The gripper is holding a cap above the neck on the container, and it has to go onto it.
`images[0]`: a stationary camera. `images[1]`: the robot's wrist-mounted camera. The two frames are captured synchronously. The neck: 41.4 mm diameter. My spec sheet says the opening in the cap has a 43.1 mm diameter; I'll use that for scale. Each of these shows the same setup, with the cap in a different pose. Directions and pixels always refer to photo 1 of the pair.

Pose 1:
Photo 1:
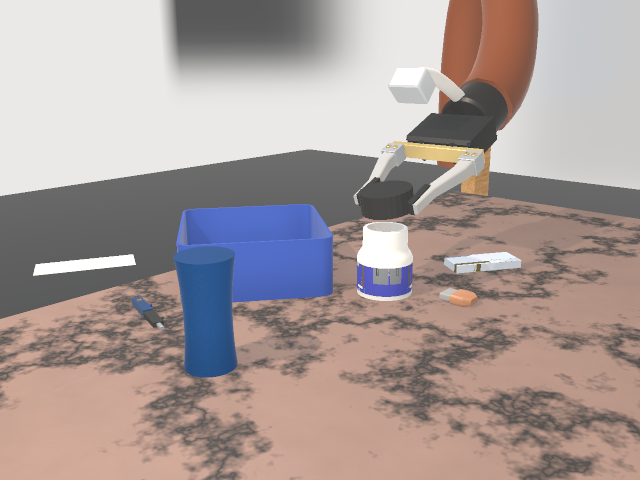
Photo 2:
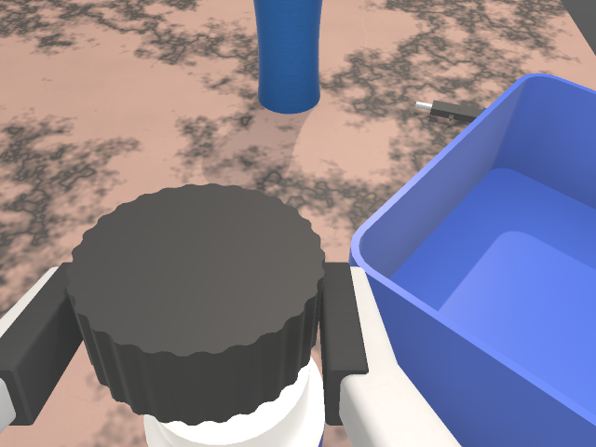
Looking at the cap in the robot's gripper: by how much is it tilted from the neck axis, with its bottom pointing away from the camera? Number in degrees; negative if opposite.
7

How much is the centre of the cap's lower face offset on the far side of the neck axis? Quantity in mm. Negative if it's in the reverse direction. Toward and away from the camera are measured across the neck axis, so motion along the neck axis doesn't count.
-1.2

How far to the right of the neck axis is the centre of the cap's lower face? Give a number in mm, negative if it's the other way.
2.2
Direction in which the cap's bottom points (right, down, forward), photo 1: [0.16, 0.92, 0.37]
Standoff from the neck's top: 16.2 mm

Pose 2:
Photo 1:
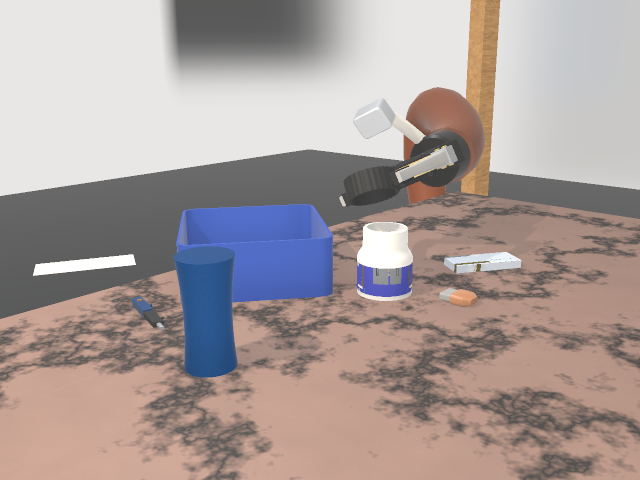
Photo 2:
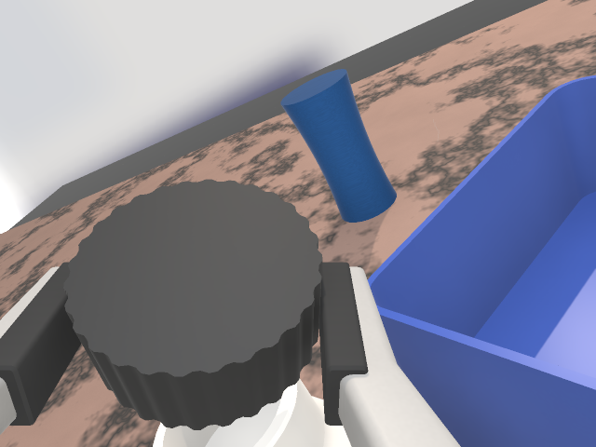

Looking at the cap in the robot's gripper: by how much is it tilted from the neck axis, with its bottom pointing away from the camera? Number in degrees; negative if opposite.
-28

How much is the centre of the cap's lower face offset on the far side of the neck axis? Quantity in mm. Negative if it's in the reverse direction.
6.2

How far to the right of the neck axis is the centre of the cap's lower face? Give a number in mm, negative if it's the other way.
-10.9
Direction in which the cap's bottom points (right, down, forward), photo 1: [0.21, 0.95, -0.22]
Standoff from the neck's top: 26.8 mm

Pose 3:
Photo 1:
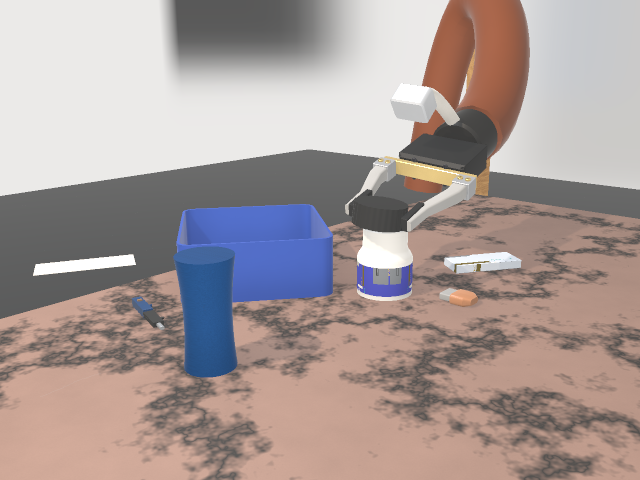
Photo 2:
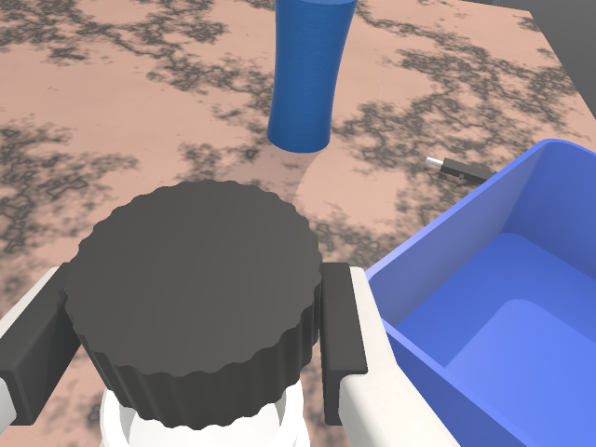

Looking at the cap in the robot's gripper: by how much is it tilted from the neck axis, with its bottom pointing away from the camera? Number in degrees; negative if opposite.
1

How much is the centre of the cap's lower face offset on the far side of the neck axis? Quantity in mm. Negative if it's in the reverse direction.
-13.1

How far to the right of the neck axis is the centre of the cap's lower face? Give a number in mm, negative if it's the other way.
-6.5
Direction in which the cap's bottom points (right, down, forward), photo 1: [-0.10, 0.95, 0.30]
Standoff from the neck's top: 5.8 mm

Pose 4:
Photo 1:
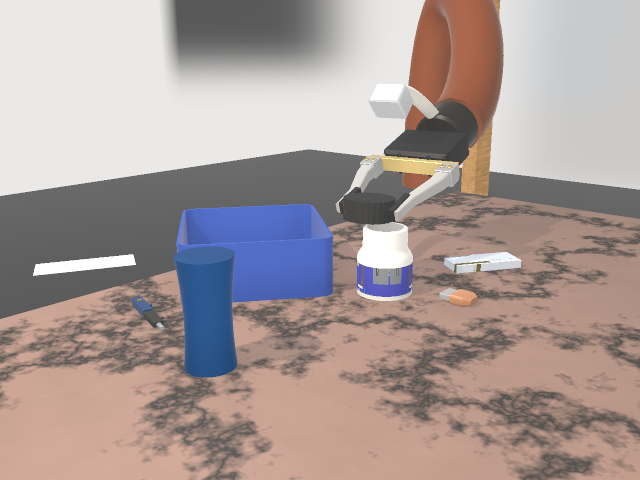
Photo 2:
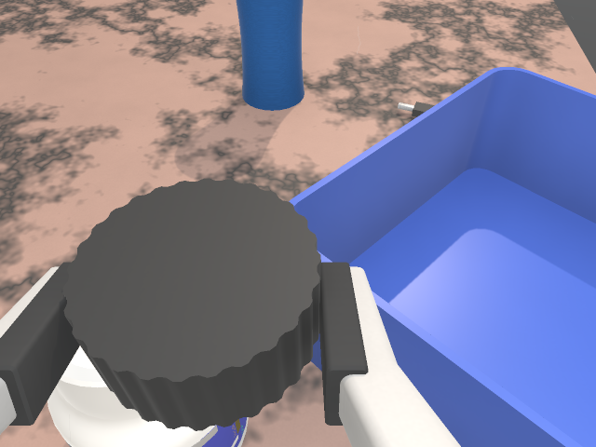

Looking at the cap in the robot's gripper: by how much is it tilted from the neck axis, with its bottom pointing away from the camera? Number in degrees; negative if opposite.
-1

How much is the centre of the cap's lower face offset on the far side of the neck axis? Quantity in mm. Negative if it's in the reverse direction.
17.3

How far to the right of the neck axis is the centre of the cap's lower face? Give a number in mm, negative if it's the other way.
-16.0
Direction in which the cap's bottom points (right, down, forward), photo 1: [-0.03, 0.96, 0.26]
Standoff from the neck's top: 3.6 mm

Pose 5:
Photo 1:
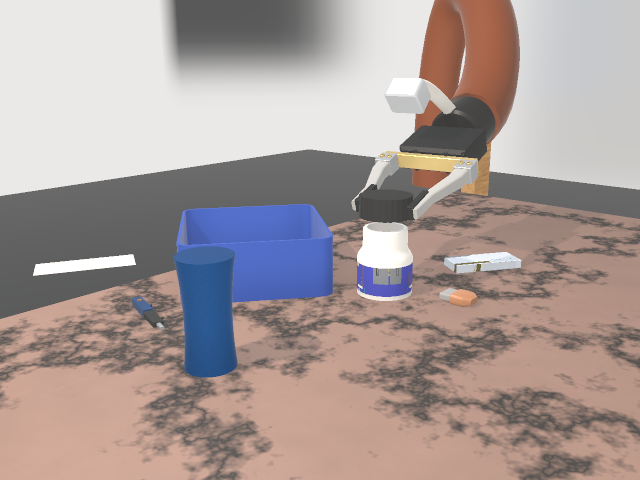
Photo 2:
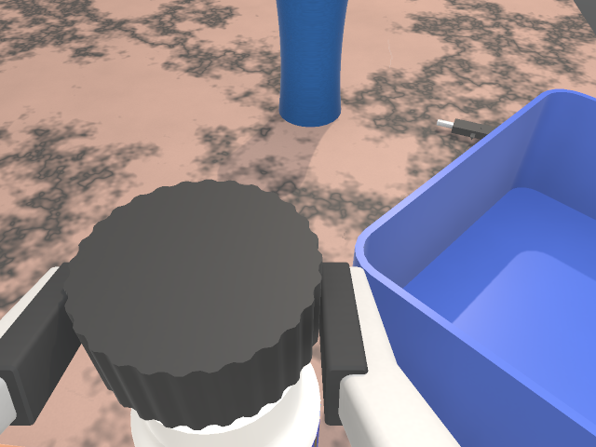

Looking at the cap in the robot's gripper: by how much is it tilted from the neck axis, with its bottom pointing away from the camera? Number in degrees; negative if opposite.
0

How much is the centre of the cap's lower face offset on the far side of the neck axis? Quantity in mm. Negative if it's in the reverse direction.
0.0

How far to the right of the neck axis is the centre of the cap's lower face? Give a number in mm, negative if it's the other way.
0.0
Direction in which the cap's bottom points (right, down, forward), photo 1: [0.01, 0.96, 0.27]
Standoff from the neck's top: 10.1 mm

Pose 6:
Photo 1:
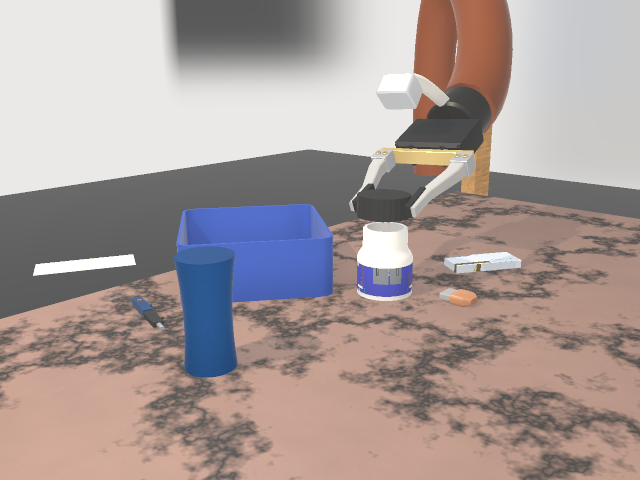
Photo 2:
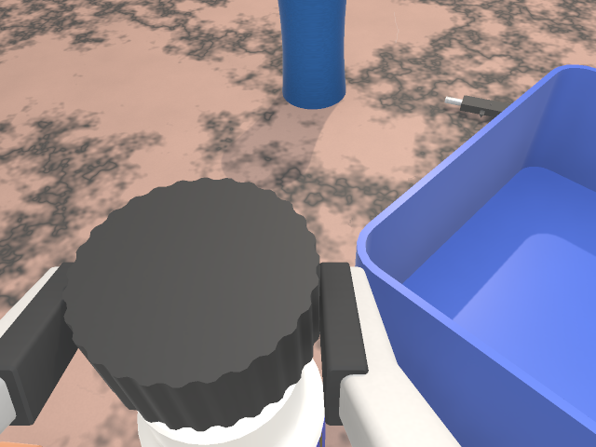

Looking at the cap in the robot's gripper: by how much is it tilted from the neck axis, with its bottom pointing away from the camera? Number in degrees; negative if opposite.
-1

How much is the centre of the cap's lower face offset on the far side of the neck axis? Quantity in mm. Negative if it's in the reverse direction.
-1.7

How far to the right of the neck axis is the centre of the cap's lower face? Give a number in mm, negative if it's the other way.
-1.8
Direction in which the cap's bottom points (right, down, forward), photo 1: [0.00, 0.96, 0.26]
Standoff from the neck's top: 10.8 mm
